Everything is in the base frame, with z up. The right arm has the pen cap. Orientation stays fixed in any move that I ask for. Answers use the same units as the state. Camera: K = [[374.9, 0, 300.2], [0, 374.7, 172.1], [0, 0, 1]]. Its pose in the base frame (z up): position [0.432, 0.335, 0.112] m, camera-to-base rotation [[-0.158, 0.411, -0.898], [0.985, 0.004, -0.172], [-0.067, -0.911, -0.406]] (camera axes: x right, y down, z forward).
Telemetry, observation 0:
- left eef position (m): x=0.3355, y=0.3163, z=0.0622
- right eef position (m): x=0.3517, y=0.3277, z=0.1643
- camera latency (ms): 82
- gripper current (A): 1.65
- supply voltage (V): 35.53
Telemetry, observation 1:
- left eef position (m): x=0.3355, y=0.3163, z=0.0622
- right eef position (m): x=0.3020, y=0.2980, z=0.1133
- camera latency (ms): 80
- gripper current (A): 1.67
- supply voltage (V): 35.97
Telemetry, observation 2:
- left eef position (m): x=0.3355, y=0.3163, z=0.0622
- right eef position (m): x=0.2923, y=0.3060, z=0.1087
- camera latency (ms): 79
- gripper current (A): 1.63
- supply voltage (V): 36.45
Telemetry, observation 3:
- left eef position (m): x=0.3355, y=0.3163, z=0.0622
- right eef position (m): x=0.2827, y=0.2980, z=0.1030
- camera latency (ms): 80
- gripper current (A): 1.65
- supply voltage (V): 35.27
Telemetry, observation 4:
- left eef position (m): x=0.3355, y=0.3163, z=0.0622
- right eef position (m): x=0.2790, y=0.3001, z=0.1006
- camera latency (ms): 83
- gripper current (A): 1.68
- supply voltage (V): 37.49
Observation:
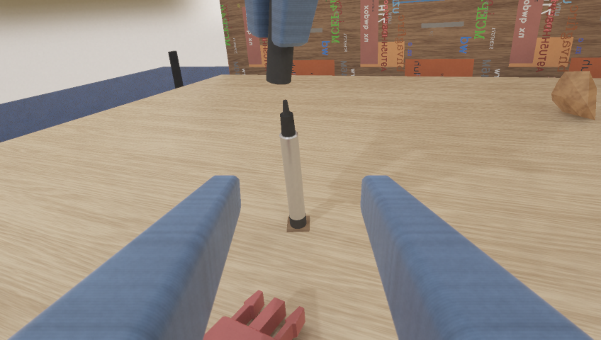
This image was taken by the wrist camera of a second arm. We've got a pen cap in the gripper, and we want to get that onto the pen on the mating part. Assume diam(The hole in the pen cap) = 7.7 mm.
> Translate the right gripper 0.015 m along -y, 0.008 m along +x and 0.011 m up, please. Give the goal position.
x=0.2870, y=0.2851, z=0.1116
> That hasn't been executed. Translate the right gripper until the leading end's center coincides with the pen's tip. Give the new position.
x=0.2744, y=0.3012, z=0.0911
